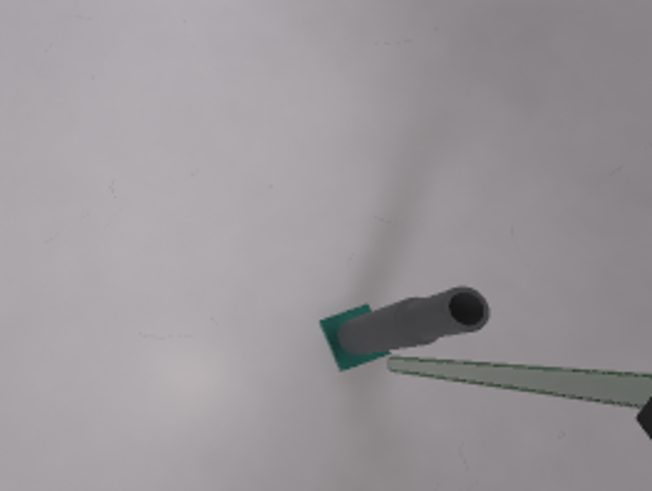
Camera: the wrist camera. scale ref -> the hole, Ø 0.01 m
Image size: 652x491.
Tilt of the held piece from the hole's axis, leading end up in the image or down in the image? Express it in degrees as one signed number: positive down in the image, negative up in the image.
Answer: -3.5
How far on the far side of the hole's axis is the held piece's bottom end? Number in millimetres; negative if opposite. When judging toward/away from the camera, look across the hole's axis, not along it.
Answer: -25.6
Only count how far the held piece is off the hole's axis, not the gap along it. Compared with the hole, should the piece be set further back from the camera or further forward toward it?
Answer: Further back
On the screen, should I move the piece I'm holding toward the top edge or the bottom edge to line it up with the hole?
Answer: top
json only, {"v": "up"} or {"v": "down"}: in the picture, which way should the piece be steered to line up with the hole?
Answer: {"v": "up"}
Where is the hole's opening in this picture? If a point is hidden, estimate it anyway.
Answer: (466,308)
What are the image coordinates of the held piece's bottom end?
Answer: (394,364)
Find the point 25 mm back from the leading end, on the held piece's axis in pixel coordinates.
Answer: (431,368)
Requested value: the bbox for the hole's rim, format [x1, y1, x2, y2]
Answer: [449, 292, 483, 325]
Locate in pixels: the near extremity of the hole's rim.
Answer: (449,311)
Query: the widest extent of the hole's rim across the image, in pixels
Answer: 37
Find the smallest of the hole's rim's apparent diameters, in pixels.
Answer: 31
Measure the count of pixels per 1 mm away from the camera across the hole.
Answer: 3.4
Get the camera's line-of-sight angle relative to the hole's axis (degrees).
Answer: 25.8
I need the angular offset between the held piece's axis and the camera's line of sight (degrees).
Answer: 19.6
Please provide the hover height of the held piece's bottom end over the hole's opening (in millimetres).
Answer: 0.6
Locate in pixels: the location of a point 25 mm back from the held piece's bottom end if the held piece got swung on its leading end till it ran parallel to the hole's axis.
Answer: (428,362)
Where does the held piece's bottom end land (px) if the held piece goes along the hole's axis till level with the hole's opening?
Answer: (393,364)
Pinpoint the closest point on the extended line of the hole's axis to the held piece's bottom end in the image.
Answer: (467,308)
